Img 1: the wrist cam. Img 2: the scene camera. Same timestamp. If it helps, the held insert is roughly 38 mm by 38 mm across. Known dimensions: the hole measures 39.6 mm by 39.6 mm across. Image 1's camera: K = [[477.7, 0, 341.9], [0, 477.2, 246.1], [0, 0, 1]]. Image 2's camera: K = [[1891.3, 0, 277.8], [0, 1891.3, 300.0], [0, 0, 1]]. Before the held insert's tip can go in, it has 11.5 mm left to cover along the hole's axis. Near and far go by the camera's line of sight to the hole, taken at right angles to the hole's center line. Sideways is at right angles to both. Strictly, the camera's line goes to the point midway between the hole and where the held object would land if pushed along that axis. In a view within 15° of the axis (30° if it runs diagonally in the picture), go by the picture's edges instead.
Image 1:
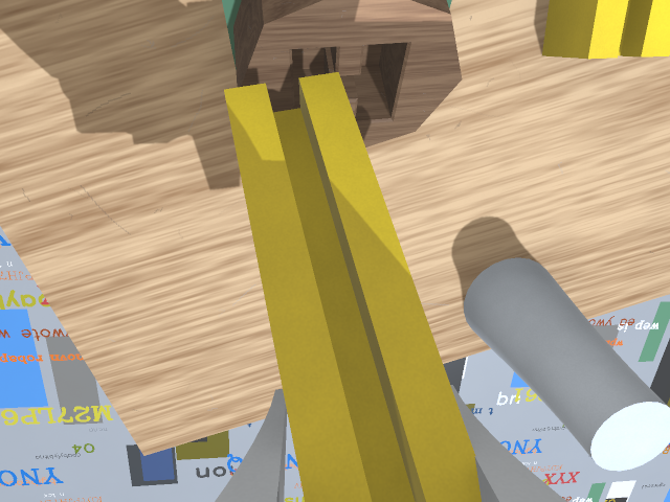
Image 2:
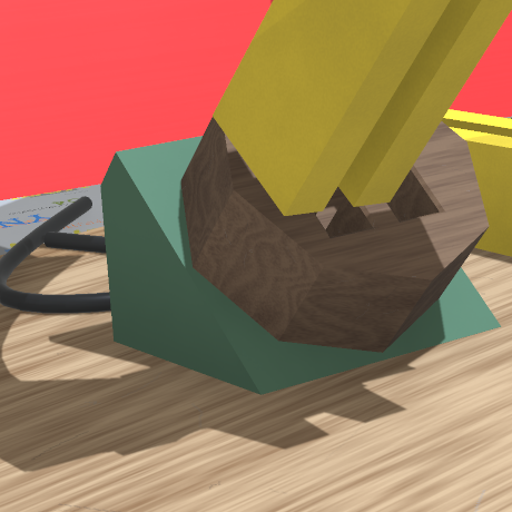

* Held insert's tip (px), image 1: (286, 121)
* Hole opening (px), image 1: (347, 89)
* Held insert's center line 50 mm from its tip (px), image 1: (317, 238)
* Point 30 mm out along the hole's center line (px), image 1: (359, 156)
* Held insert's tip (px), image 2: (301, 159)
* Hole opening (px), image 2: (352, 168)
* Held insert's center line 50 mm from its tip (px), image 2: (383, 18)
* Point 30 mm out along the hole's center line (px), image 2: (394, 97)
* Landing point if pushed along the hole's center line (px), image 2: (286, 186)
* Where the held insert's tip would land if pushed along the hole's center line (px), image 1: (283, 96)
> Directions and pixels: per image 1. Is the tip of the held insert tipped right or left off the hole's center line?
Left
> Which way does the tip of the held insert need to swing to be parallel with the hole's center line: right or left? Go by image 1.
Right
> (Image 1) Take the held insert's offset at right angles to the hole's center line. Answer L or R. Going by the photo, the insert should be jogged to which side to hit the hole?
R
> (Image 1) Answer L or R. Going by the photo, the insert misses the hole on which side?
L
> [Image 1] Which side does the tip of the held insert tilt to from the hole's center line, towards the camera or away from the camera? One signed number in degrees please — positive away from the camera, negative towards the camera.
+3
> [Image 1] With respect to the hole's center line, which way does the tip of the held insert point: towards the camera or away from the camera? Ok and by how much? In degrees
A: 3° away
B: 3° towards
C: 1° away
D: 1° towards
A
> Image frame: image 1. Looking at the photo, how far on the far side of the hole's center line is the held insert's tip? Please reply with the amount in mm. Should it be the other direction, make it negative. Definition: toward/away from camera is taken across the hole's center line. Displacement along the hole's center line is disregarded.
-1
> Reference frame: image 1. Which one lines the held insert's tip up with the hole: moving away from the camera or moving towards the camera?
Away
